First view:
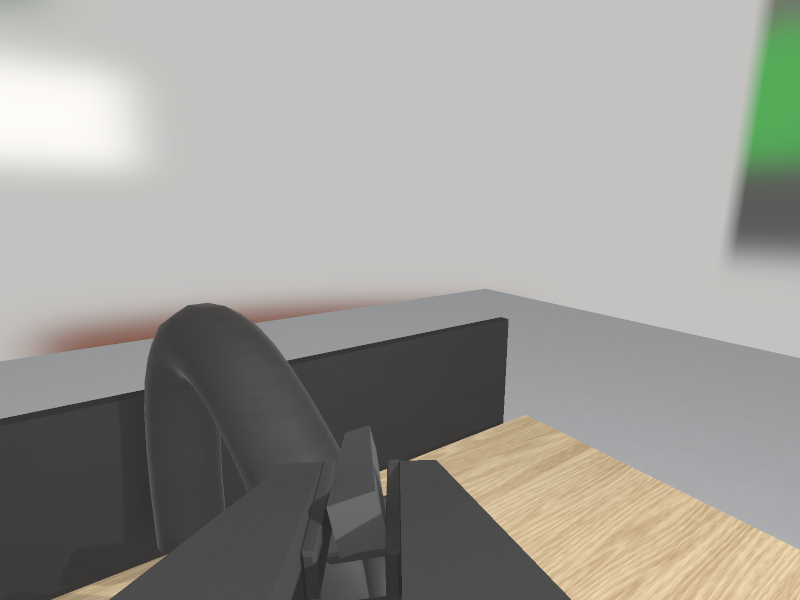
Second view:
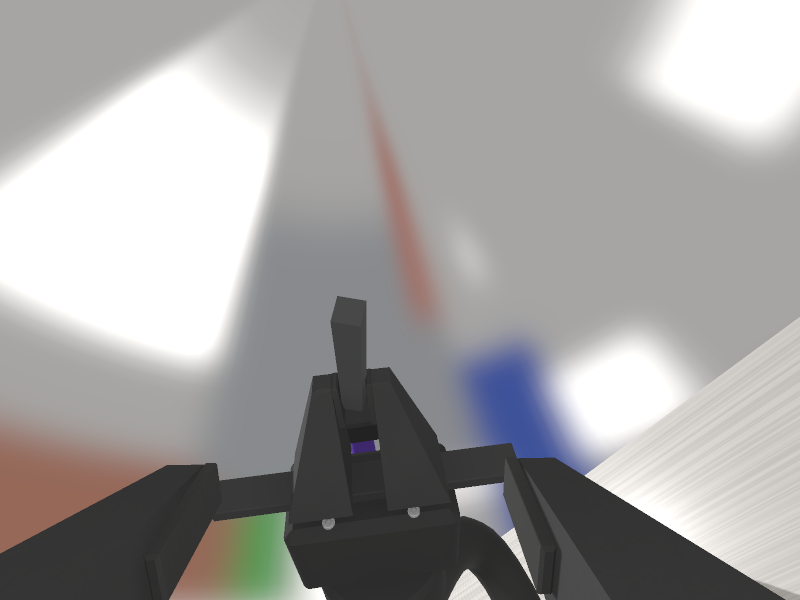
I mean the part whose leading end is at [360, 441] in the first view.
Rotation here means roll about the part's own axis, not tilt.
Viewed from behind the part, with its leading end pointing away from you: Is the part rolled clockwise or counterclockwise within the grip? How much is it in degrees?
counterclockwise, 15.7°
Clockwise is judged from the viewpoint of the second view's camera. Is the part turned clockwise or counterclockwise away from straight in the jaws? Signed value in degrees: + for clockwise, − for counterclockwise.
+15.7
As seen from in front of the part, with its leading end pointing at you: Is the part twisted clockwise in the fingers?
yes
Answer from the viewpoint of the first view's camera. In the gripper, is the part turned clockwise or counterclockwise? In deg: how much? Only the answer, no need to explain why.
counterclockwise, 15.7°
